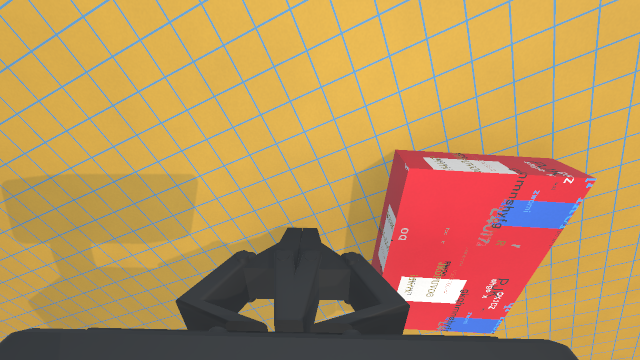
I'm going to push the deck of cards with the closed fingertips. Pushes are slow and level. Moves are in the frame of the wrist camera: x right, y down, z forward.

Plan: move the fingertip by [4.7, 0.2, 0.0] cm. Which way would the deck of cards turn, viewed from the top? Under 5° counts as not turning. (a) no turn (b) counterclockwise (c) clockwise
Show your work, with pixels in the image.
The push goes from [302, 242] to [405, 247].
In the image, it goes mostly right.
The center of mass is at [450, 252]. Projected to the push's height, it's at [446, 247].
The push's line passes through the center of mass.
Pushing right, through the center of mass, slides it with almost no turn.
Answer: a
